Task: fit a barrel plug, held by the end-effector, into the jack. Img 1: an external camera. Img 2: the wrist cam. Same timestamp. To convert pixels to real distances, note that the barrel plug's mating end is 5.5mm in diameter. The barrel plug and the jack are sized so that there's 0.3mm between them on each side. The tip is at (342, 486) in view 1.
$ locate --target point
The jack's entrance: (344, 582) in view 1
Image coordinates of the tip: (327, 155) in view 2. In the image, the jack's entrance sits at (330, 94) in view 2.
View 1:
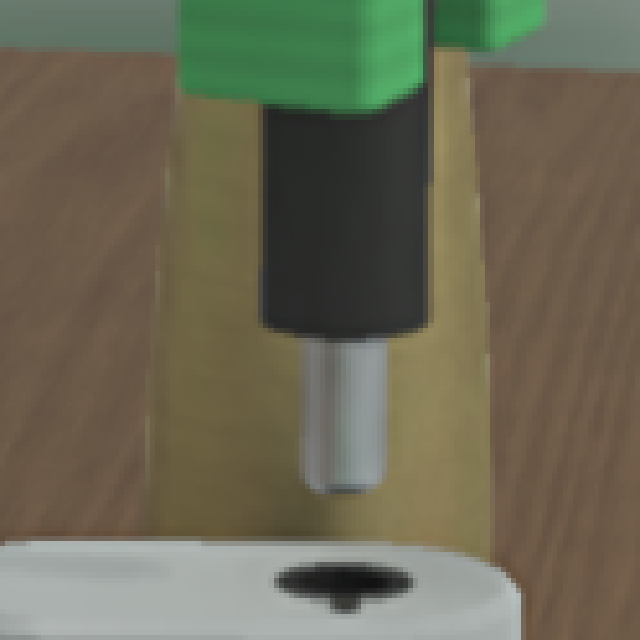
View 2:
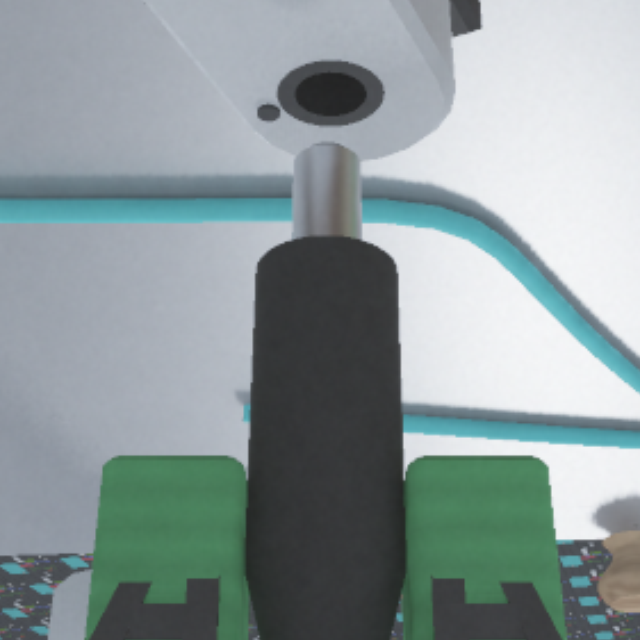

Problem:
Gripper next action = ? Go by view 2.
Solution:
It's lined up and straight, so slide it straight in.
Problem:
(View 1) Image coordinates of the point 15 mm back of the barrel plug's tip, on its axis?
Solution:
(345, 258)
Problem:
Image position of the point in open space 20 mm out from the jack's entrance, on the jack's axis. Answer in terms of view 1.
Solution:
(348, 279)
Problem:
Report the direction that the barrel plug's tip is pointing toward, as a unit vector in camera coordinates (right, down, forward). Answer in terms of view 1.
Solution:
[-0.01, 0.96, 0.28]
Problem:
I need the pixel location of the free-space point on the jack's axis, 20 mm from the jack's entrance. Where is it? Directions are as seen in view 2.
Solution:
(331, 302)
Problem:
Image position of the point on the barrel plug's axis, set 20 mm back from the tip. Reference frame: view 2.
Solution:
(326, 380)
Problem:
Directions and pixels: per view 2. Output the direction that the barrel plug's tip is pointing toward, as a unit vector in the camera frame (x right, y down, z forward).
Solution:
[0.00, -0.80, 0.60]
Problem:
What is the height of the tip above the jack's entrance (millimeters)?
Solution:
6
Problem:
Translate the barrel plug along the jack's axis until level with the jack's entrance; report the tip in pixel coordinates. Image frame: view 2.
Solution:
(327, 93)
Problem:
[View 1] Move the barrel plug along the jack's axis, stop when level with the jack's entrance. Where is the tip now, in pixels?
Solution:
(341, 583)
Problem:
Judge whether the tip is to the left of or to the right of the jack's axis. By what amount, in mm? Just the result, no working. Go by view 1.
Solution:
0 mm
